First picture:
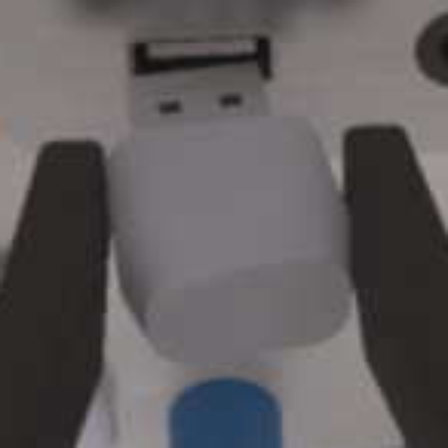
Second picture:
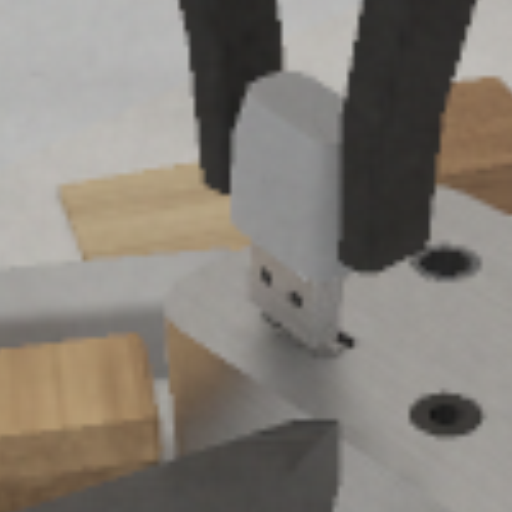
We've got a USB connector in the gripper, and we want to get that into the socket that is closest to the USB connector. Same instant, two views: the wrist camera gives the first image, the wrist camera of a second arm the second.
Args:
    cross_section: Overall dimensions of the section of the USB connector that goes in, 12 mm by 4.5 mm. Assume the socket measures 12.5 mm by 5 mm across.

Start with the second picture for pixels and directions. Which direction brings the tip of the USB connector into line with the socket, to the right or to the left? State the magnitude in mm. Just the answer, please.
2.0 mm right
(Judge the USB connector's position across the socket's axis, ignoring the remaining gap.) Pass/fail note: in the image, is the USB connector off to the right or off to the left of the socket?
Off to the left
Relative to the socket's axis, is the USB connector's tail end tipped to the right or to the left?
right
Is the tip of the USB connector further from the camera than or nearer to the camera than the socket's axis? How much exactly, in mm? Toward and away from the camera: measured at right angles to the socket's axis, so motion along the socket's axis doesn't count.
0.3 mm nearer
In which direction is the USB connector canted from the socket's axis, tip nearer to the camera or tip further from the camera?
further
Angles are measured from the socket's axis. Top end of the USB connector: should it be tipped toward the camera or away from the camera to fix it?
away
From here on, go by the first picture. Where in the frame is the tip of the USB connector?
x=192, y=89
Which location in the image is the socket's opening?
x=202, y=61
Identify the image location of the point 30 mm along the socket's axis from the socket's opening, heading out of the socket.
x=209, y=279
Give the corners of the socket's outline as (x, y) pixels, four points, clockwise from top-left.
x=131, y=41, x=271, y=34, x=272, y=81, x=135, y=88
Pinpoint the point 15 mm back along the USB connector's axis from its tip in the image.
x=218, y=189
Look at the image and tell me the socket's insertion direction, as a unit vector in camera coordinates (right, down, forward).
[-0.03, -0.52, 0.85]
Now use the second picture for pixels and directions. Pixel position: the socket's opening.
x=309, y=330
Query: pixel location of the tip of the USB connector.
x=292, y=318
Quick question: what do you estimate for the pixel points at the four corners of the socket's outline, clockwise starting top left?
x=260, y=316, x=291, y=301, x=359, y=343, x=327, y=359
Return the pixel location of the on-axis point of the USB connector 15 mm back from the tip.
x=300, y=216
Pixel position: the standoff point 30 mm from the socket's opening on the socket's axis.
x=306, y=105
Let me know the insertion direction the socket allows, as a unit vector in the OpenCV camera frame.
[-0.05, 0.81, 0.59]
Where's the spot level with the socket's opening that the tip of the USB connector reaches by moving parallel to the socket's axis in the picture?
x=292, y=331
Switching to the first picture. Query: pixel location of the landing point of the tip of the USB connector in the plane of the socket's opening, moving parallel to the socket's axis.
x=192, y=77
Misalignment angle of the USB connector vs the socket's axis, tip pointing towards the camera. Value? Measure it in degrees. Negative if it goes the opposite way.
0.1
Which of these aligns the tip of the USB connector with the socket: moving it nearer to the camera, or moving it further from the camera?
nearer
